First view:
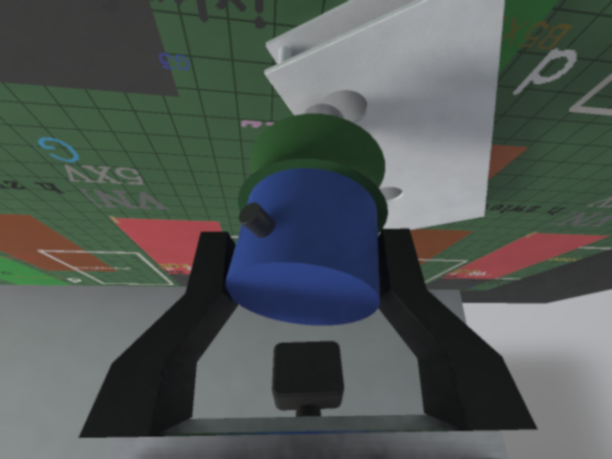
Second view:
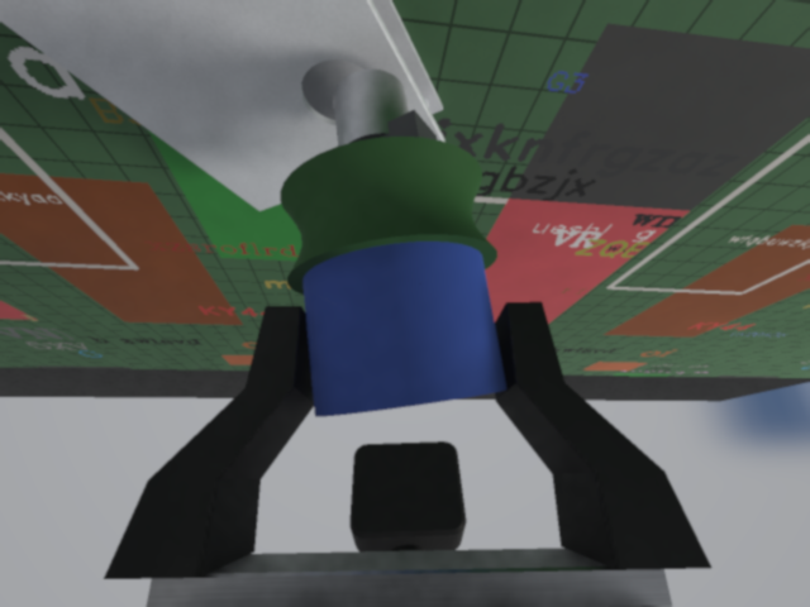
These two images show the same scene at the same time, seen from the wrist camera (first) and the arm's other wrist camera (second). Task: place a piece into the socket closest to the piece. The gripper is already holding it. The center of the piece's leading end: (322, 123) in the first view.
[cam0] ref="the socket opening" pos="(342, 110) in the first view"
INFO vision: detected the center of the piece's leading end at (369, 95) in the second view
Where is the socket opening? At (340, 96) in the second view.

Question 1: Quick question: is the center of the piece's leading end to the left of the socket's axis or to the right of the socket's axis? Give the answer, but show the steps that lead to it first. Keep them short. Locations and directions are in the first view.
Tip at (322, 123), socket at (342, 110)
Gap along the axis ≈ 3.9 mm
Pushed straight in, it lands at (322, 116)
Its miss has a component of 20.2 px to the left
Scale that way ≈ 2.34 px/mm
Offset = 20.2 / 2.34 = 8.6 mm
So: left

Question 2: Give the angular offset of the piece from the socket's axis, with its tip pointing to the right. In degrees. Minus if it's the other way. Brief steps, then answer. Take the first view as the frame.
Tip at (322, 123)
50 mm back along its center line: (311, 214)
If it were straight, that would be at (327, 229)
The difference has a component of 13.5 px to the left
At about 2.83 px/mm, that's 13.5 / 2.83 = 4.8 mm
Its tail end leans asin(4.8 / 50) = 6° that way, so its tip points to the right
So: 6

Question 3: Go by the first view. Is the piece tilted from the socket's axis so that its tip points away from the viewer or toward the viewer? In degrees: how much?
away, 12°

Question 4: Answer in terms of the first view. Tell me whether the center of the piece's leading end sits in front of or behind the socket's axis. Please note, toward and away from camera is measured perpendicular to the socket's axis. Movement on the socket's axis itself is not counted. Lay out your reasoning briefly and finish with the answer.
The first view: tip at (322, 123), socket at (342, 110)
The second view: tip at (369, 95), socket at (340, 96)
Let g be the gap along the axis, d the offset away from the first view's camera, and s the offset to the right in the first view
s ≈ -8.6 mm
In the first view it looks 4.0 mm out along the axis: 0.72 g + 0.69 d + 0.03 s = 4.0
In the second view it looks -1.2 mm out along the axis: 0.65 g - 0.72 d + 0.24 s = -1.2
Solving: g = 3.8 mm, d = 2.2 mm
So: behind
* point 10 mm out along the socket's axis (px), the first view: (343, 128)
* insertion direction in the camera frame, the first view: [-0.02, -0.92, 0.40]
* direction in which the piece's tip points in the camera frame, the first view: [0.11, -0.81, 0.57]
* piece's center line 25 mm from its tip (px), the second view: (380, 180)
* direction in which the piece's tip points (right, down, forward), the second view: [-0.14, -0.97, 0.20]
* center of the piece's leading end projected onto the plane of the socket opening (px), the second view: (369, 85)

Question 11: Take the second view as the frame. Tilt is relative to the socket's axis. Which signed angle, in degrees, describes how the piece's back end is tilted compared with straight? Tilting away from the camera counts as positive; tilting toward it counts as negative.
+10°
